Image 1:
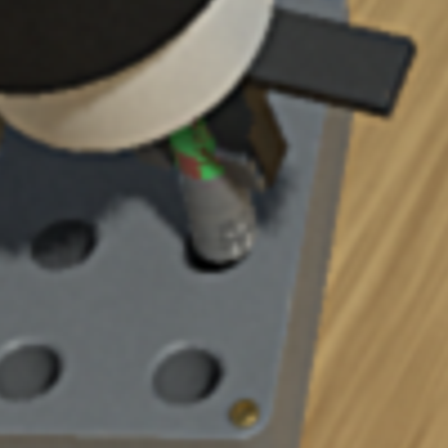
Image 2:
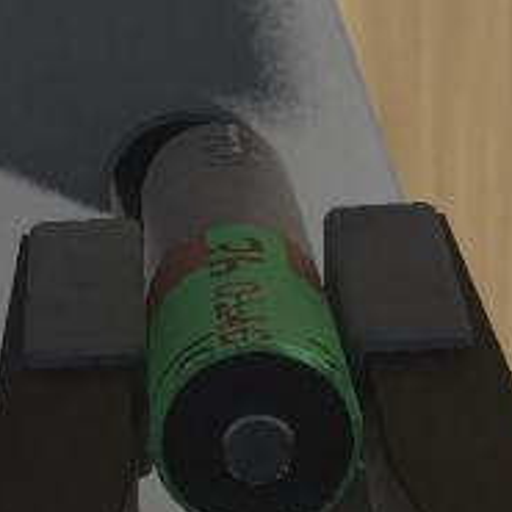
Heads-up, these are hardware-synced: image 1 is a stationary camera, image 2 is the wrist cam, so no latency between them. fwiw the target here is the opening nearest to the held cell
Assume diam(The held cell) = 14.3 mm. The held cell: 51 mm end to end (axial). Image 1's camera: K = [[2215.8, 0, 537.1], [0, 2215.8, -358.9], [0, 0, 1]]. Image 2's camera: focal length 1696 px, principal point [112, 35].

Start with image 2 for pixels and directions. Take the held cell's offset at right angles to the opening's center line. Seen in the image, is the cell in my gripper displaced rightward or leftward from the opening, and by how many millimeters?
Rightward, 3.0 mm
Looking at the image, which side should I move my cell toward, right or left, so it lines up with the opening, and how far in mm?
Left, 3.0 mm
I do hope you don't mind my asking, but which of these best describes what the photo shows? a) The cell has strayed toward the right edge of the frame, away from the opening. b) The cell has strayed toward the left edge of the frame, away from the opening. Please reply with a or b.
a
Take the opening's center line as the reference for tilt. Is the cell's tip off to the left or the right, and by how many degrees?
The right, 2°
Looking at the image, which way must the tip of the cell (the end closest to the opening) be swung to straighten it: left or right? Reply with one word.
left
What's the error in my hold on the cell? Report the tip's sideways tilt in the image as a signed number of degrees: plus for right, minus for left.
2°
